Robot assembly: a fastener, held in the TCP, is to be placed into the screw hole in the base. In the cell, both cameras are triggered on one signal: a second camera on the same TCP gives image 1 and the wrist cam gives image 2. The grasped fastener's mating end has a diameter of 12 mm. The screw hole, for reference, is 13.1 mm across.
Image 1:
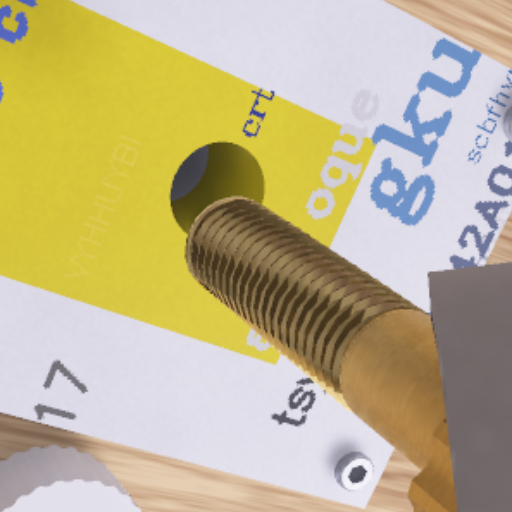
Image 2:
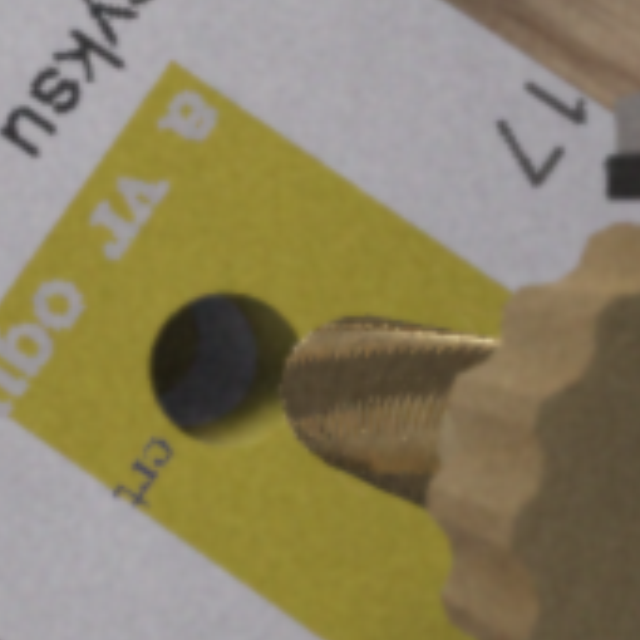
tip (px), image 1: (230, 244)
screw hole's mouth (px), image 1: (218, 193)
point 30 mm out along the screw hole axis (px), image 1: (323, 265)
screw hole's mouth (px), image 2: (227, 369)
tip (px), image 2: (357, 393)
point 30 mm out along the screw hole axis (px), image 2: (317, 401)
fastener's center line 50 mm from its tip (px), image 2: (621, 474)
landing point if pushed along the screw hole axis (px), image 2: (299, 375)
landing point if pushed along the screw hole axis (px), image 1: (174, 202)

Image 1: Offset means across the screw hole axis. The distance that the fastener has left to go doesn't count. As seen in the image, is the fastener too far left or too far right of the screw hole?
Too far left

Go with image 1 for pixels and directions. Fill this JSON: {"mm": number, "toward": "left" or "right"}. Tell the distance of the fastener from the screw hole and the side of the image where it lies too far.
{"mm": 6.0, "toward": "left"}

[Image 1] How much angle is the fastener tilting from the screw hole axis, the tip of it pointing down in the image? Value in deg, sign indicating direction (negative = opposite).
0

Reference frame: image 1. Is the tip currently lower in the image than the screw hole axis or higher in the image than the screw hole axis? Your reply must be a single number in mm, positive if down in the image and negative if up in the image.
0.4

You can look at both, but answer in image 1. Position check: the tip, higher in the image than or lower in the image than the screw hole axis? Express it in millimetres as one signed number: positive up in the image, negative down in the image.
-0.4
